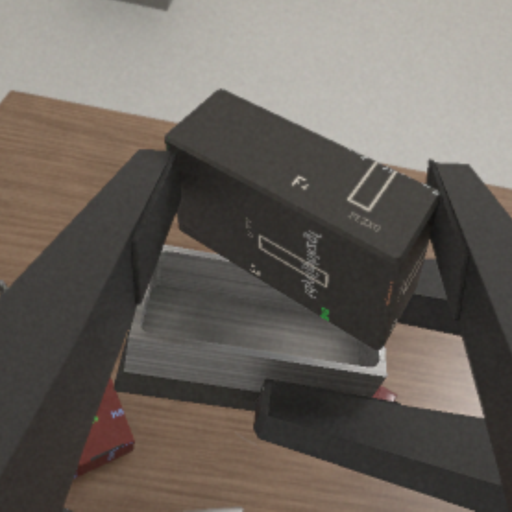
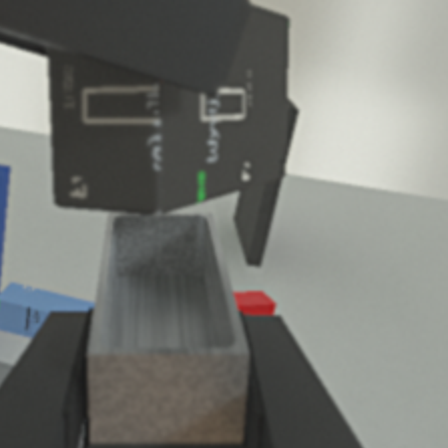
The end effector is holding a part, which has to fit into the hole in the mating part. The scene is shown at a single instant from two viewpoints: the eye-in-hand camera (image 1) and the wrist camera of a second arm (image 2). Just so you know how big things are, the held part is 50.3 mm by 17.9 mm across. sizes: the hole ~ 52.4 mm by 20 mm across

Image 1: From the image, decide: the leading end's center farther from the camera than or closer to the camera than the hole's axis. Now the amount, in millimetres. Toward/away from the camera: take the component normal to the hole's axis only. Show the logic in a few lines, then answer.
Image 1: leading end at (294, 256), hole at (265, 307)
Image 2: leading end at (187, 190), hole at (163, 268)
Let g be the gap along the axis, d the offset away from image 1's camera, and s the offset to the right in image 1
s ≈ 1.6 mm
In image 1 it looks 11.7 mm out along the axis: 0.52 g + 0.85 d - 0.01 s = 11.7
In image 2 it looks 12.9 mm out along the axis: 0.9 g - 0.1 d - 0.42 s = 12.9
Solving: g = 15.6 mm, d = 4.3 mm
Final answer: farther, 4.3 mm
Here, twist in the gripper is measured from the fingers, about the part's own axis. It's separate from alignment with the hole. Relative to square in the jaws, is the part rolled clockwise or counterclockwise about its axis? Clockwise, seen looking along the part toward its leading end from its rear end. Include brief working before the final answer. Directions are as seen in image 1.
Across its leading end, its midline runs from (204, 204) to (397, 315)
Square in the fingers, that would run from (179, 250) to (408, 261)
So it's rolled about 31° clockwise
Final answer: clockwise
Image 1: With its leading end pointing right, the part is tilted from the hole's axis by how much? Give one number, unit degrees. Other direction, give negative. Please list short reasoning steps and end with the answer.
Leading end at (294, 256)
20 mm back along its center line: (296, 196)
If it were straight, that would be at (317, 197)
The difference has a component of 20.5 px left
At about 5.18 px/mm, that's 20.5 / 5.18 = 4.0 mm
Its rear end leans asin(4.0 / 20) = 12° that way, so its leading end points right
Final answer: 12
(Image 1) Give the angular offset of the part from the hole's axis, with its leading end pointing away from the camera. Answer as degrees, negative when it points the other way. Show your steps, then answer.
Leading end at (294, 256)
20 mm back along its center line: (296, 196)
If it were straight, that would be at (317, 197)
The difference has a component of 6.1 px closer to the camera
At about 3.91 px/mm, that's 6.1 / 3.91 = 1.6 mm
Its rear end leans asin(1.6 / 20) = 5° that way, so its leading end points farther from the camera
Final answer: 5
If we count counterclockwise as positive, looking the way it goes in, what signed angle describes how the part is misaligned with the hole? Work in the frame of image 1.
-31°
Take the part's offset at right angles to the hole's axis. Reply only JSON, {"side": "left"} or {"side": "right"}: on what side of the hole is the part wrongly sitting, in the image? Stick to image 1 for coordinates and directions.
{"side": "right"}
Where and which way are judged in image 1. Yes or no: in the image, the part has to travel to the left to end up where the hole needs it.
Yes
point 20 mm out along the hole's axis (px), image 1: (285, 256)
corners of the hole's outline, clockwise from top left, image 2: (113, 214), (206, 215), (237, 348), (98, 348)
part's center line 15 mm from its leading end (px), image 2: (186, 98)
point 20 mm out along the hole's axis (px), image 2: (165, 160)
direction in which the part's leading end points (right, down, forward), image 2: [0.01, 0.98, 0.19]
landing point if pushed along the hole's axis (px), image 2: (184, 274)
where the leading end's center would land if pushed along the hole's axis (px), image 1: (278, 294)
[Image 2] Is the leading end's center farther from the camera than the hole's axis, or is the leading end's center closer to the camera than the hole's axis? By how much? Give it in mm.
closer, 2.5 mm
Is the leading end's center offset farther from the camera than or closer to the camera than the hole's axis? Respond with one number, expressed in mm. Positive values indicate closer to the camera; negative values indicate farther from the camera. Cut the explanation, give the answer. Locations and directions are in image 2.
2.5
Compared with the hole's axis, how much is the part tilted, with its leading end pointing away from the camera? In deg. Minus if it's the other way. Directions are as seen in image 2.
-12
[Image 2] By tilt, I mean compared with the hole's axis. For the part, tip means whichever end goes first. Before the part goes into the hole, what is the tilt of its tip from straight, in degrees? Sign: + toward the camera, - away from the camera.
+12°
